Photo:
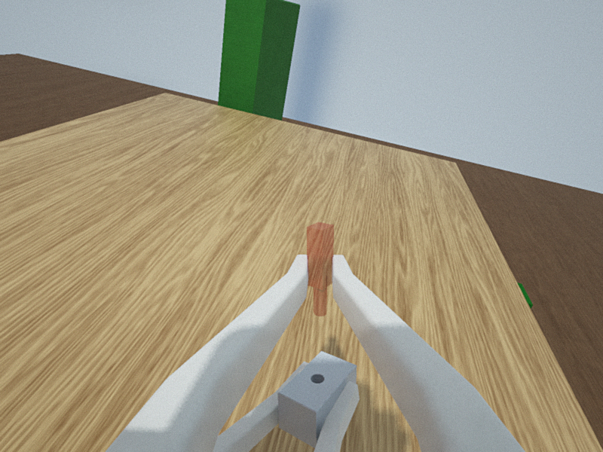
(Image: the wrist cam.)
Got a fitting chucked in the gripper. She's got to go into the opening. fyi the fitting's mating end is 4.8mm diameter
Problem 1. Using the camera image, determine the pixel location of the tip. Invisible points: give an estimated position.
(320, 313)
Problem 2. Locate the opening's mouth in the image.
(317, 378)
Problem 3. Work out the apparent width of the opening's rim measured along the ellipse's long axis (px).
14
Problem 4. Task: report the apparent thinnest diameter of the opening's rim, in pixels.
9
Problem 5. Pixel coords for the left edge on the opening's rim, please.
(310, 378)
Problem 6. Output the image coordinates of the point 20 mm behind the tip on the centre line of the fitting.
(320, 262)
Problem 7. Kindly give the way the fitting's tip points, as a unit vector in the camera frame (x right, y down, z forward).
[0.01, 0.95, 0.30]
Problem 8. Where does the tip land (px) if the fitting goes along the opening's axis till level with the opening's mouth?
(320, 373)
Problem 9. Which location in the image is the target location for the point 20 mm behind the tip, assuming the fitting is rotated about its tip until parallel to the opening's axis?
(320, 262)
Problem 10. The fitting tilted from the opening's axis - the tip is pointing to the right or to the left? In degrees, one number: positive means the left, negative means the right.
0
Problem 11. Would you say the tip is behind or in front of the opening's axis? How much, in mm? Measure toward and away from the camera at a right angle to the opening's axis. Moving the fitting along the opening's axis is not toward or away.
2.9 mm behind
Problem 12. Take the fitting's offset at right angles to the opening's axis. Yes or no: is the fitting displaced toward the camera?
No
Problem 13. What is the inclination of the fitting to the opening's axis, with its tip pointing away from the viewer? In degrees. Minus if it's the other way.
0
